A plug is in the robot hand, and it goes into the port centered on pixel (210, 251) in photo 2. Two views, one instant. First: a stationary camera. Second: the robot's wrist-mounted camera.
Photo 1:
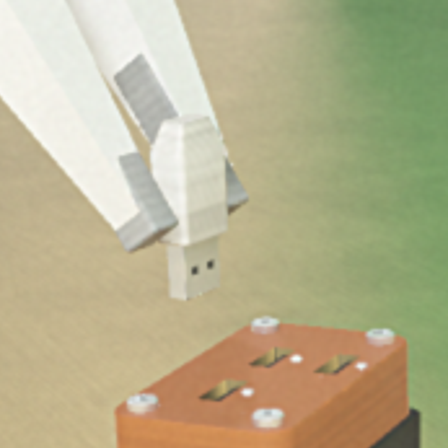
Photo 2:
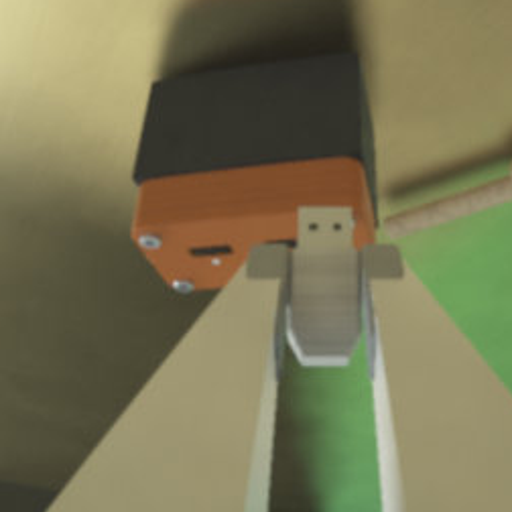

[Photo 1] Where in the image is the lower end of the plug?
[195, 292]

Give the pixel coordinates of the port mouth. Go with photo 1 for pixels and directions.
[223, 390]

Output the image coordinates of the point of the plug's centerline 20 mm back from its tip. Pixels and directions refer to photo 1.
[190, 199]

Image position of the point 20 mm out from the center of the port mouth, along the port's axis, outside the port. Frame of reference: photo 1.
[217, 289]

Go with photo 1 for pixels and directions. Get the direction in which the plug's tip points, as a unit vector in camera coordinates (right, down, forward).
[0.03, 0.94, 0.34]

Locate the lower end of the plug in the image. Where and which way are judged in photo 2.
[325, 211]

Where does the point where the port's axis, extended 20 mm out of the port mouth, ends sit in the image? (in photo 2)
[204, 317]

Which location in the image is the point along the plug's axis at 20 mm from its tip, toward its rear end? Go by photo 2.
[325, 288]

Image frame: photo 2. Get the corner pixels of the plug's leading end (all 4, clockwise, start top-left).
[298, 206], [351, 206], [351, 216], [299, 216]

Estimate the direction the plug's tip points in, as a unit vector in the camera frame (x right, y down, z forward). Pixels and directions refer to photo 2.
[0.00, -0.88, 0.48]

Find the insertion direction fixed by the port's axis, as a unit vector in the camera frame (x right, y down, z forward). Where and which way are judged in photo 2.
[0.01, -0.88, 0.48]

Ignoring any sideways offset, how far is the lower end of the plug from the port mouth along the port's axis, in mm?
7 mm

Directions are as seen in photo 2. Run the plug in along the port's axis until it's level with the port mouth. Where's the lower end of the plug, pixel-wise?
[325, 186]

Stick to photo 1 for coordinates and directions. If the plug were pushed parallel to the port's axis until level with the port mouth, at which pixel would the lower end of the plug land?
[197, 325]

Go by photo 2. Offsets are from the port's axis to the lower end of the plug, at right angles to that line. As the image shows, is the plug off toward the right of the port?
Yes

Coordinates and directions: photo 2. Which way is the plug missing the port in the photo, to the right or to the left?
It's missing it to the right.

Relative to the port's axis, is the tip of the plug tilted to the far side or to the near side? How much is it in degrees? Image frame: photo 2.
0°

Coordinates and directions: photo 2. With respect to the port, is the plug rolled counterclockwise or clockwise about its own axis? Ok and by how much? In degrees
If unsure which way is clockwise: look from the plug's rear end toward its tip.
clockwise, 10°

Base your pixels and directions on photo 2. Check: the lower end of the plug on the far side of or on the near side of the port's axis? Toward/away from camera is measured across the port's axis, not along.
near side

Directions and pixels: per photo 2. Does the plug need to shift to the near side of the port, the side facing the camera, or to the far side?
far

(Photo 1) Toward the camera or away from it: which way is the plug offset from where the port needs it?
Away
